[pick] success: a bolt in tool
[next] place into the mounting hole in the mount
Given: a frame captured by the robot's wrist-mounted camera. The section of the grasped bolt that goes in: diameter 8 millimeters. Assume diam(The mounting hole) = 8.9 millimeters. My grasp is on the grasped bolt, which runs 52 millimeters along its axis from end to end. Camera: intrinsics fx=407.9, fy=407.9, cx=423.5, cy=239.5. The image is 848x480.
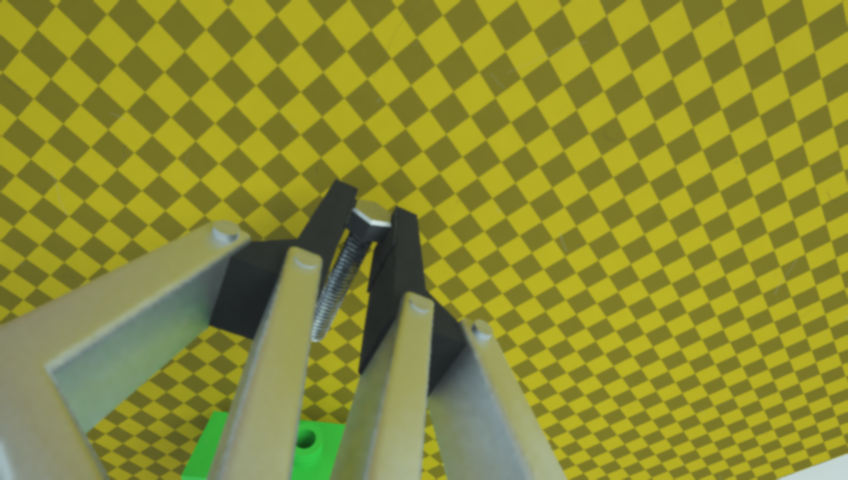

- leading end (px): x=313, y=333
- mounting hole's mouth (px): x=305, y=438
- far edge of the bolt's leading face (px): x=314, y=325
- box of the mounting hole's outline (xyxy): [294, 429, 316, 448]
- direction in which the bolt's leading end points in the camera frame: [-0.45, 0.78, 0.43]
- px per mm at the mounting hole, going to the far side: 2.2
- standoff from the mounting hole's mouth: 59 mm
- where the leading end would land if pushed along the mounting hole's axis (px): x=304, y=440
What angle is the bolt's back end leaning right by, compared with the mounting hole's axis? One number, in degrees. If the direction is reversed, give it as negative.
+16
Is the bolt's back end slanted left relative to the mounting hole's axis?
no
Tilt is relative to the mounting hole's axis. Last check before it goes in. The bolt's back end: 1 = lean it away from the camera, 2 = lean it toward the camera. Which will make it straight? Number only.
1
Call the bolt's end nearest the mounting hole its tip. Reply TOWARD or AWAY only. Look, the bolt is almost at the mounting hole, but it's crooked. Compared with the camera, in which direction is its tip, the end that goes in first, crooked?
AWAY
